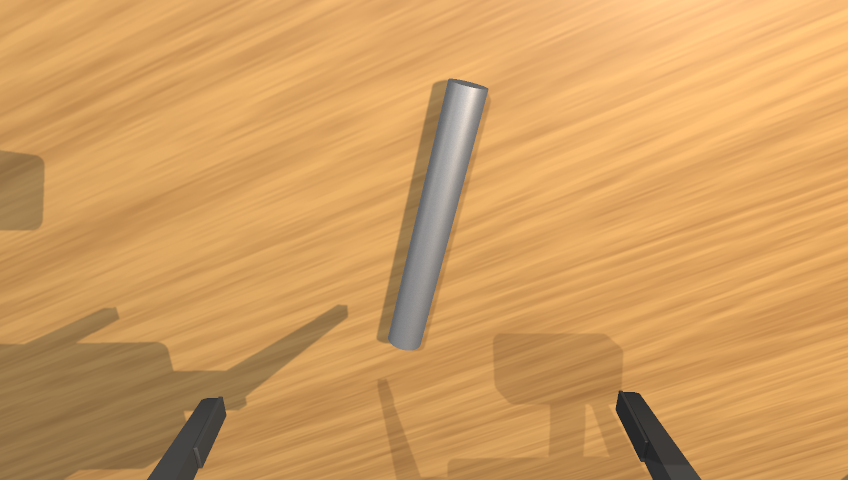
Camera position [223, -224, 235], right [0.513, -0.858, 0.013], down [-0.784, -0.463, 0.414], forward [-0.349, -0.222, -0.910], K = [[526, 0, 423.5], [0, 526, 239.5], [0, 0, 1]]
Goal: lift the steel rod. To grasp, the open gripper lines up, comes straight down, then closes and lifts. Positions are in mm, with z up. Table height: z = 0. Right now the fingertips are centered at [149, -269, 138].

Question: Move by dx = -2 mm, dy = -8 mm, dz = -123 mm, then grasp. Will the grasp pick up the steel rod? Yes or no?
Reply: No
